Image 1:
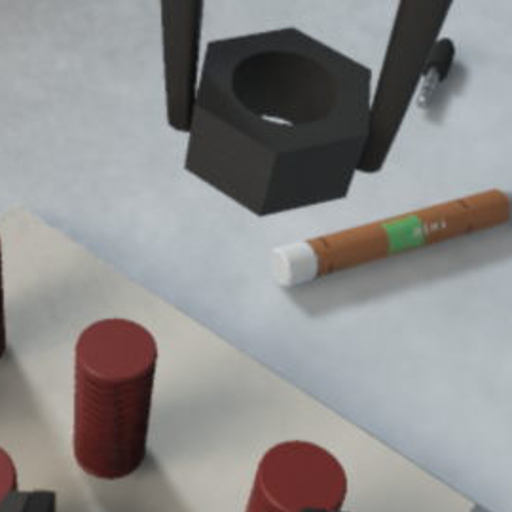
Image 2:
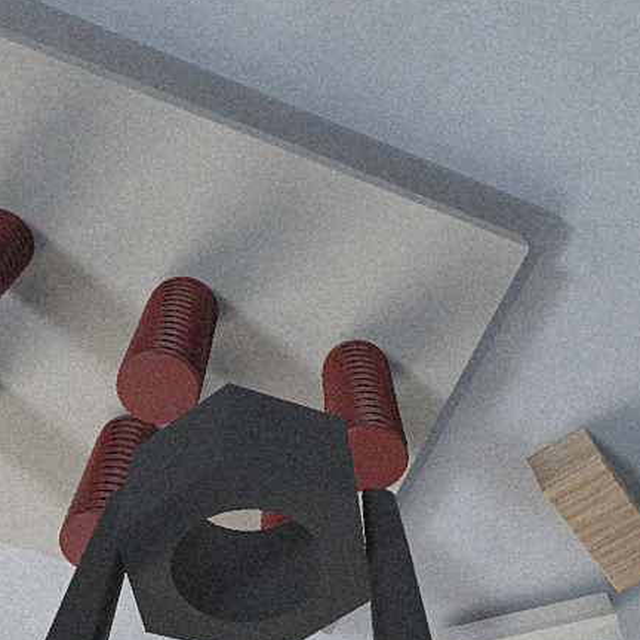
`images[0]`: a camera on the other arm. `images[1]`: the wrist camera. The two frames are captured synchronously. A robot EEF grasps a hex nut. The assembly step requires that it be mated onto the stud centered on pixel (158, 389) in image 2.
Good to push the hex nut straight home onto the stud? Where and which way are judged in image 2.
Not yet. Swing the hex nut's tail end 3° to the left and 4° nearer to the camera, pivoting on its leading end. Shift the hex nut 23.8 mm to the left and 25.7 mm further from the camera. Then guide it straight on.
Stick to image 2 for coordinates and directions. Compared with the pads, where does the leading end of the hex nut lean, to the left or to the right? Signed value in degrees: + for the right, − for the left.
-3
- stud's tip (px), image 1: (116, 347)
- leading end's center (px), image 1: (268, 151)
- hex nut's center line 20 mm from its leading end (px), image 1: (284, 87)
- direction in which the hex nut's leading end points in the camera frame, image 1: [-0.06, 0.61, 0.79]
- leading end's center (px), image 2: (249, 480)
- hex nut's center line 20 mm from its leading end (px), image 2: (248, 566)
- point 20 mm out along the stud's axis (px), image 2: (144, 431)
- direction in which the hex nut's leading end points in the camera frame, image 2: [-0.06, -0.43, 0.90]
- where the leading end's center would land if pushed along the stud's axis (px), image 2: (263, 323)
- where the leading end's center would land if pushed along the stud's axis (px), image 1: (232, 325)
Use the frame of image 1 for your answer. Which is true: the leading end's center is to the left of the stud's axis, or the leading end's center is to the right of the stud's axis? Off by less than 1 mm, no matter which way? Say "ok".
right
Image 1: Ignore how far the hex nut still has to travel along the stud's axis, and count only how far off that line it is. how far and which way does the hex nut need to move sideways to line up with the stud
31.9 mm left
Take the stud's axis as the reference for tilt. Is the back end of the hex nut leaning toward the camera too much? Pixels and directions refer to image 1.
Yes
